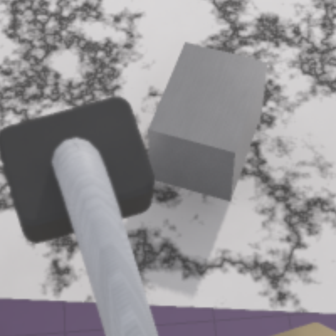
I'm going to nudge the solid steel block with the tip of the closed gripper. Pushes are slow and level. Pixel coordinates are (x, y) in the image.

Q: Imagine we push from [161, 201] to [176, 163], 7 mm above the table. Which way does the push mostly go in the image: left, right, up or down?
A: up

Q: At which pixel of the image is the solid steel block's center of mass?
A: [207, 121]

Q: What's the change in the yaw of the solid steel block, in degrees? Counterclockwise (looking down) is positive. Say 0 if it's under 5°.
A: -11
